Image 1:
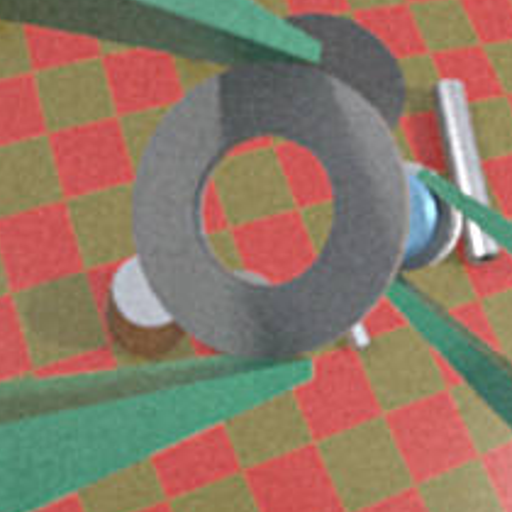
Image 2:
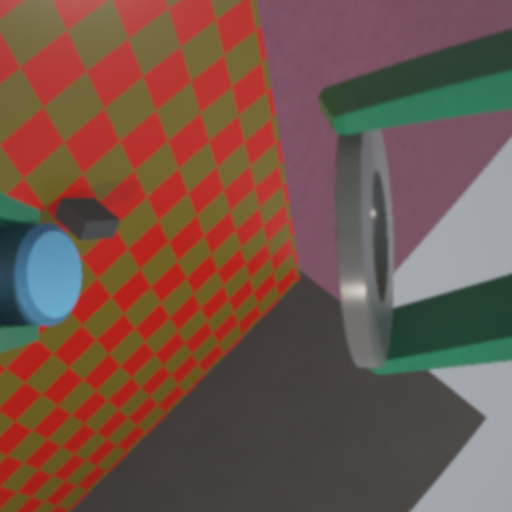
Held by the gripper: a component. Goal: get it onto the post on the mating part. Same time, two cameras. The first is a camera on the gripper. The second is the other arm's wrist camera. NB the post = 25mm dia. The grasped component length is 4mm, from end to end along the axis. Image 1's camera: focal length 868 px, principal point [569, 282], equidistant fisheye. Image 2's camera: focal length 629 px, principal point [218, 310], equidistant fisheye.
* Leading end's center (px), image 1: [269, 210]
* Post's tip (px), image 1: [387, 215]
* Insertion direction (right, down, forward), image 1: [-0.05, -0.06, 1.00]
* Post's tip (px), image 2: [55, 274]
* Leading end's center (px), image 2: [359, 236]
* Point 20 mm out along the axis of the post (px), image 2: [124, 272]
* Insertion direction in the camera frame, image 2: [-0.91, -0.01, 0.41]
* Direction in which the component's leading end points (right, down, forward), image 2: [-0.93, 0.01, 0.37]
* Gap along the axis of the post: 70.9 mm
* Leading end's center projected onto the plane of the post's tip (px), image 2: [77, 248]
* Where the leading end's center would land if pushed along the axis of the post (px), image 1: [346, 215]
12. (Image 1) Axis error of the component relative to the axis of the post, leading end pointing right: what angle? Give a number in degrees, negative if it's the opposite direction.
3
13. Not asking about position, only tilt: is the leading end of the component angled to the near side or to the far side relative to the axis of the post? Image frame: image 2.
Near side
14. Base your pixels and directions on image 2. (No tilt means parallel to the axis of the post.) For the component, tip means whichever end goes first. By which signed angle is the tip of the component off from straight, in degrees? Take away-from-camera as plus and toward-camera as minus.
-3°
